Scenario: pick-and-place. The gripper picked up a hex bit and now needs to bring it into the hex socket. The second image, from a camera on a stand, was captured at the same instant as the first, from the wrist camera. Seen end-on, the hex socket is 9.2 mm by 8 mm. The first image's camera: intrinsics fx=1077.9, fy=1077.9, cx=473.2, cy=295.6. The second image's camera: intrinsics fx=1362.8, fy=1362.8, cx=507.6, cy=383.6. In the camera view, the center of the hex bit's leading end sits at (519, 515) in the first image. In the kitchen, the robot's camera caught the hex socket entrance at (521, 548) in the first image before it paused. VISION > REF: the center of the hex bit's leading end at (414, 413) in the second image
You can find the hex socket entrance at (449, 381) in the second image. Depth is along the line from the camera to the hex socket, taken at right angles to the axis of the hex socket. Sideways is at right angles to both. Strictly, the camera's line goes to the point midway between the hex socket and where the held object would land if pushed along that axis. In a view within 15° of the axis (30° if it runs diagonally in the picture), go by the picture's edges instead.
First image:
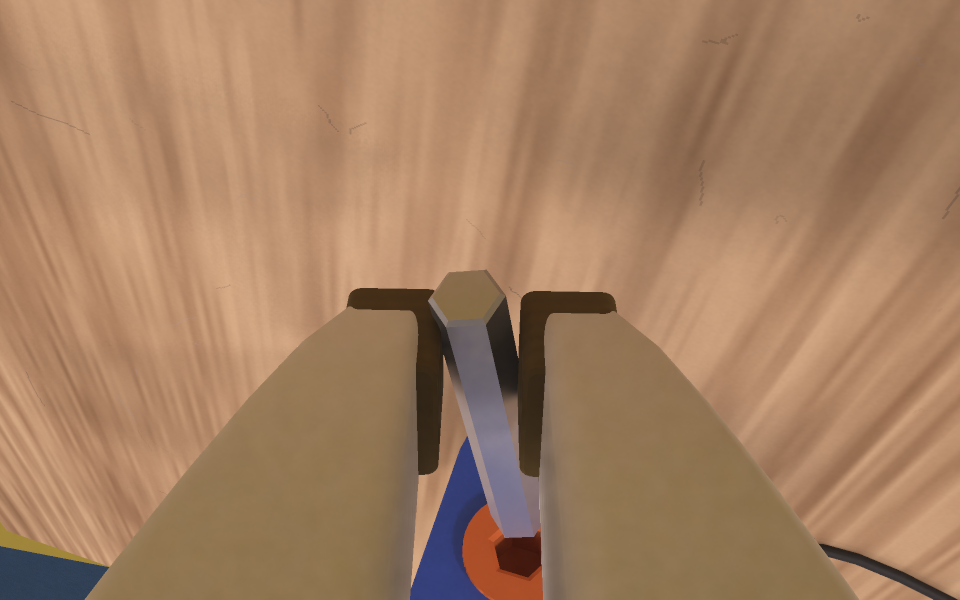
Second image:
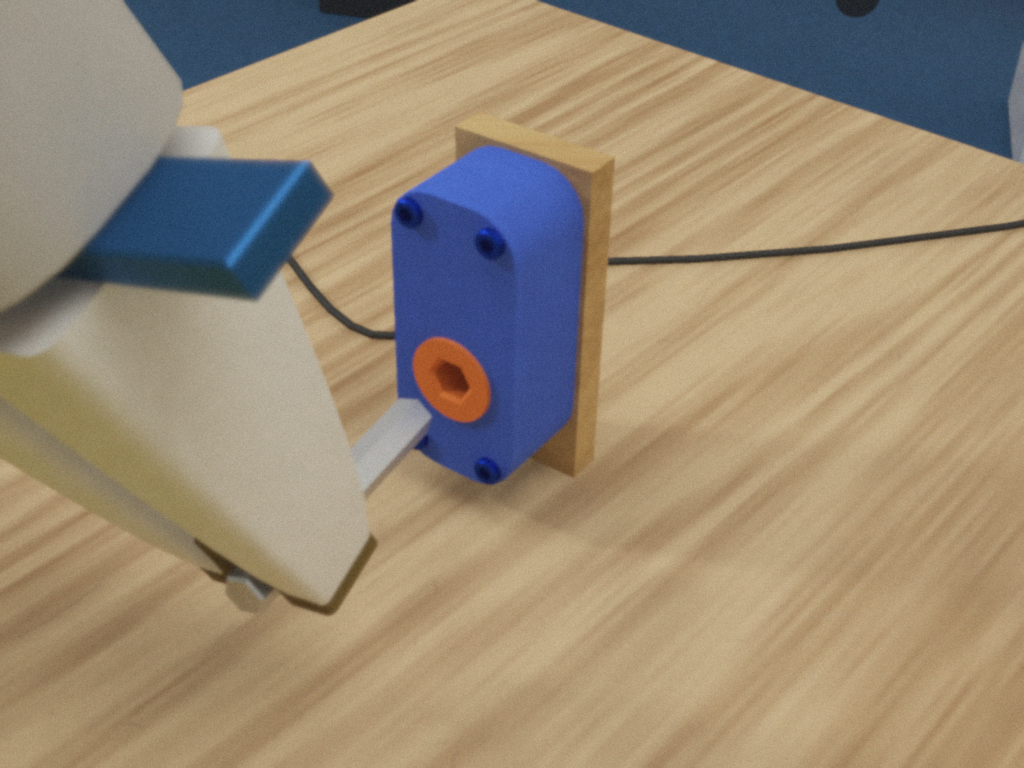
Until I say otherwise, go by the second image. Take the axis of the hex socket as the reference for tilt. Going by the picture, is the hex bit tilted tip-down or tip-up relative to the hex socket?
tip-up

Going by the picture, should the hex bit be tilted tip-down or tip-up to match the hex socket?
tip-down

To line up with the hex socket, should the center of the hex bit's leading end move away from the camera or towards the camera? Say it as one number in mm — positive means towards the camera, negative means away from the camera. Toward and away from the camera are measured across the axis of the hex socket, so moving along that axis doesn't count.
-0.3

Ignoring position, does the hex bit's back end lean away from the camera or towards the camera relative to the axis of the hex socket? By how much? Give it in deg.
towards, 6°

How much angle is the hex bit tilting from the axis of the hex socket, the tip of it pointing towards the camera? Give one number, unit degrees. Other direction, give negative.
-6

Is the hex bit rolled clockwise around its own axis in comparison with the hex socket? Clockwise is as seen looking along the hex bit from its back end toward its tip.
no
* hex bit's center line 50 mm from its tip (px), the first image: (473, 327)
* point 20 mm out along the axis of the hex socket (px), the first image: (526, 496)
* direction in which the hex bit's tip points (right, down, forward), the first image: [0.14, 0.59, 0.80]
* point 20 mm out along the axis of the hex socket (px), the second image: (386, 431)
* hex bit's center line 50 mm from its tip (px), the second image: (265, 573)
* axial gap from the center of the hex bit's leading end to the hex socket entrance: 12.2 mm
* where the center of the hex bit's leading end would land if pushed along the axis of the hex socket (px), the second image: (452, 383)
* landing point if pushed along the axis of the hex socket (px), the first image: (516, 545)

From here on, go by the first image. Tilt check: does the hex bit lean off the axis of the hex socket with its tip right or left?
right
